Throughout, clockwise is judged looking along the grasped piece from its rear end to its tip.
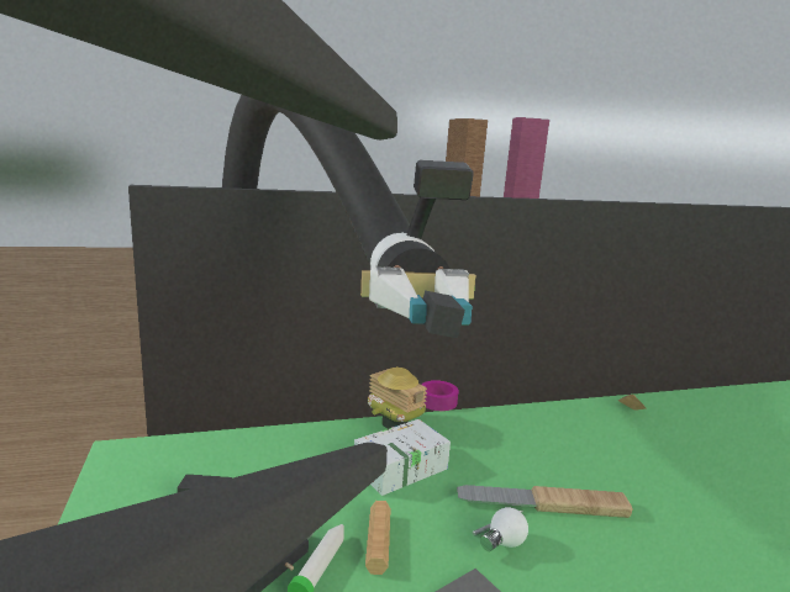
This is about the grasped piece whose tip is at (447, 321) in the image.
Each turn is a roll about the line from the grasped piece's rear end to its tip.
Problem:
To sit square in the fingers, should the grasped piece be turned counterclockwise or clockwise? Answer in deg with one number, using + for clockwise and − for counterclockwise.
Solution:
+10
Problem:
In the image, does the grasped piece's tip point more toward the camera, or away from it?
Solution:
toward
